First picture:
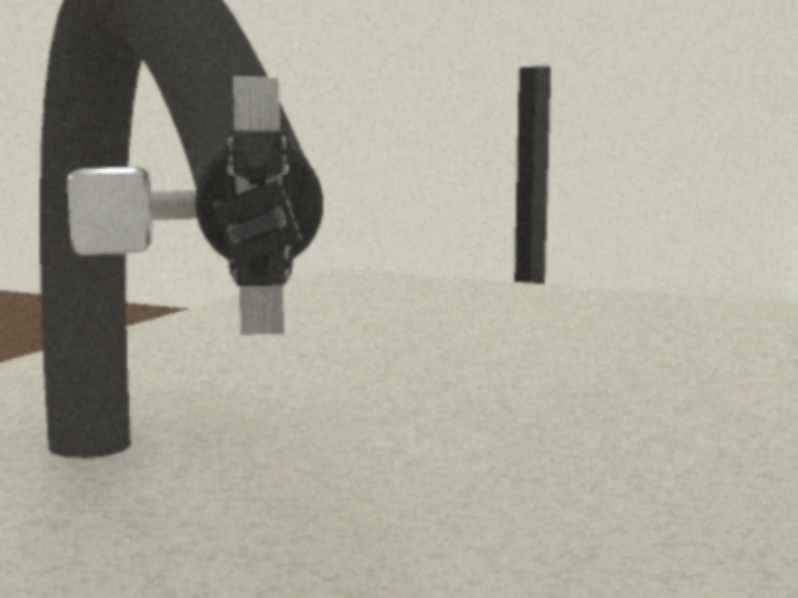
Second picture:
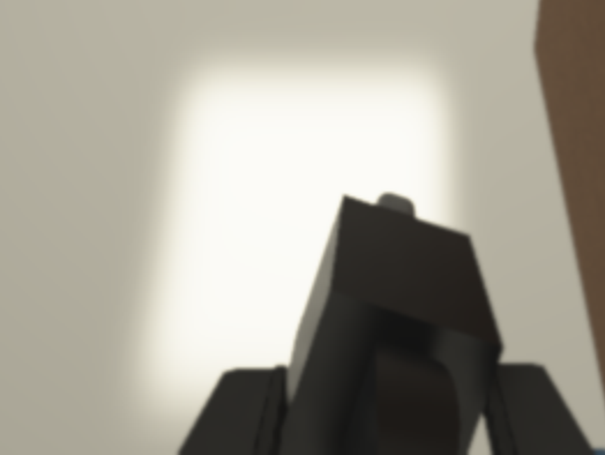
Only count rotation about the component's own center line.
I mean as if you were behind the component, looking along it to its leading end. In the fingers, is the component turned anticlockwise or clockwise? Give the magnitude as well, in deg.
Clockwise, 19°
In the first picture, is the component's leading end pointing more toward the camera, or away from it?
Toward
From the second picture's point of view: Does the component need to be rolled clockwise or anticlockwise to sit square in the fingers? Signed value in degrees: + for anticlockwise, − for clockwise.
+19
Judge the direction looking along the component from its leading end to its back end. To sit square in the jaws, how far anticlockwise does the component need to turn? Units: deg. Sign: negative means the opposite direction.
-19
